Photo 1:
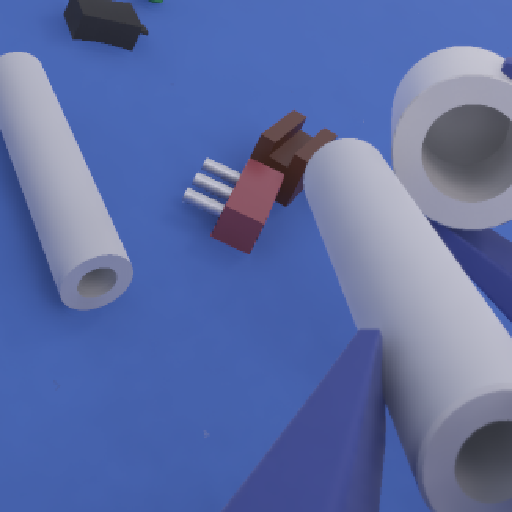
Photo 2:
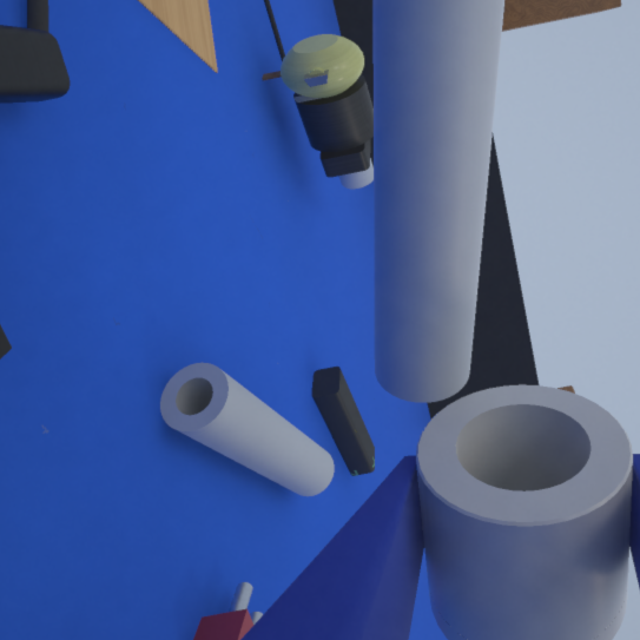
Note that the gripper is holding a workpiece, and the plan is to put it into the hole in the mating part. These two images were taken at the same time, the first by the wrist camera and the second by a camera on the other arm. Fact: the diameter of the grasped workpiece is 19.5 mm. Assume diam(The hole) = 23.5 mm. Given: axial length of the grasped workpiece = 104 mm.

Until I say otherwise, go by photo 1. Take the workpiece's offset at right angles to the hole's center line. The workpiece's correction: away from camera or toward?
Toward the camera.

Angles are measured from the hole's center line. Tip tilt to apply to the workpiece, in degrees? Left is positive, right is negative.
-13°

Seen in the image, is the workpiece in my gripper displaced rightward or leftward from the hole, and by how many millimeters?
Leftward, 29.2 mm
